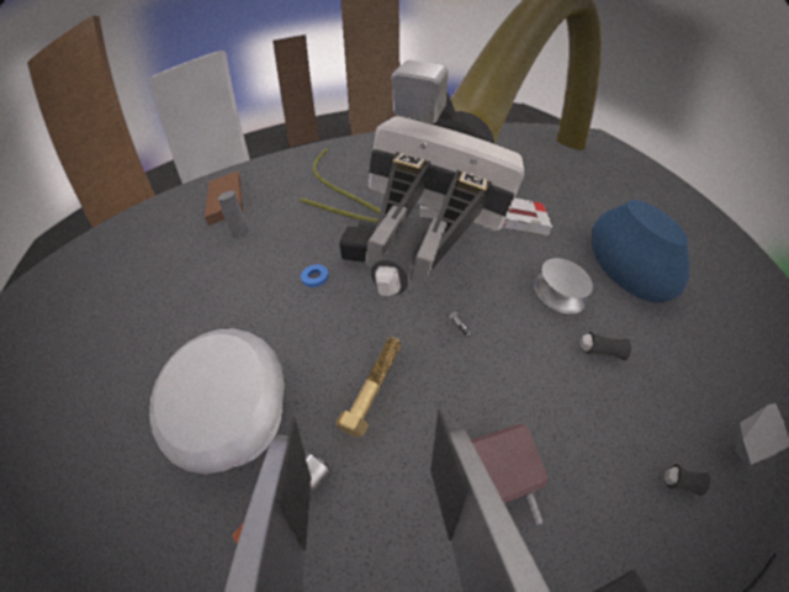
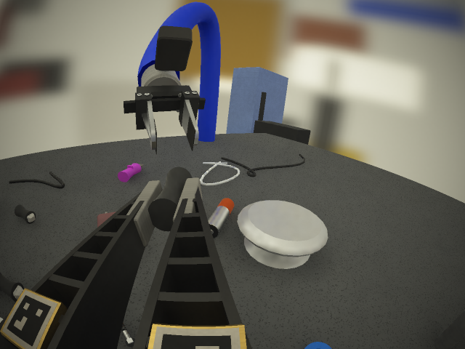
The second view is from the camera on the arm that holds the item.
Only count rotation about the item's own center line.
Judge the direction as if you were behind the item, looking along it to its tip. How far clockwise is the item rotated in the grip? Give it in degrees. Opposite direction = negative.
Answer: 18.7

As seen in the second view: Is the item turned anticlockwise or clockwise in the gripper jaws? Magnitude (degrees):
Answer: 18.7 degrees clockwise

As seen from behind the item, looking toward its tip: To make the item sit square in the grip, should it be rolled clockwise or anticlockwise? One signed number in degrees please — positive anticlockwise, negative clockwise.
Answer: 18.7

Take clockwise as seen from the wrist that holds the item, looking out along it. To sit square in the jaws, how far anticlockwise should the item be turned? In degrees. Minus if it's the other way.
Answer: 18.7
